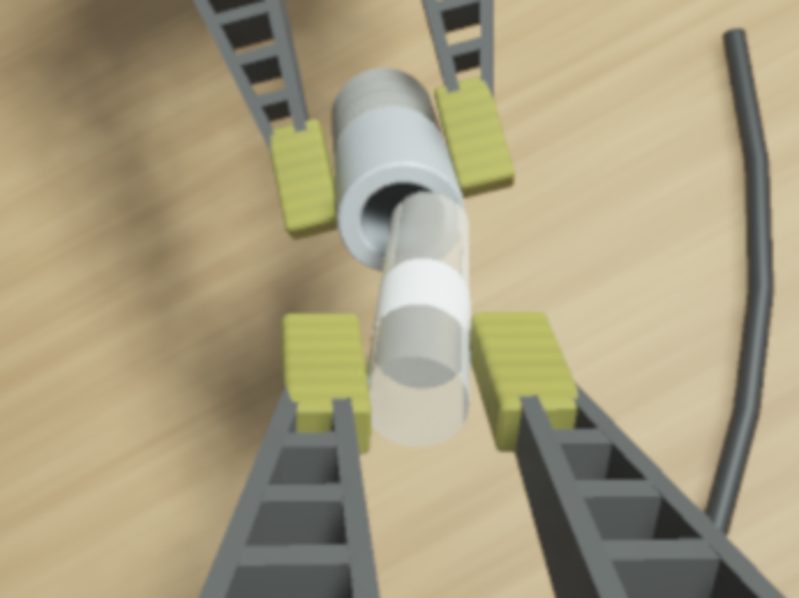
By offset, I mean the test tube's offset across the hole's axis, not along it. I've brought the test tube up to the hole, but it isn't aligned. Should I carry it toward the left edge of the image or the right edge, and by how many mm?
The left edge, 4 mm
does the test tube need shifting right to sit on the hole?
no
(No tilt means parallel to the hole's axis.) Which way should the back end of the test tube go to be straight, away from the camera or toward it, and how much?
Away from the camera, 5.6 degrees.
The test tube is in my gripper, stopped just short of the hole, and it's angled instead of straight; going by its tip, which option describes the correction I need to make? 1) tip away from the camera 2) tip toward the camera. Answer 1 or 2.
2
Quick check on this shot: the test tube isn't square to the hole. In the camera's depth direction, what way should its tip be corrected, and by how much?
Toward the camera, 5.6°
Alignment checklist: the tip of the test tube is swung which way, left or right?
right
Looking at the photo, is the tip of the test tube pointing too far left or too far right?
It's pointing too far right.
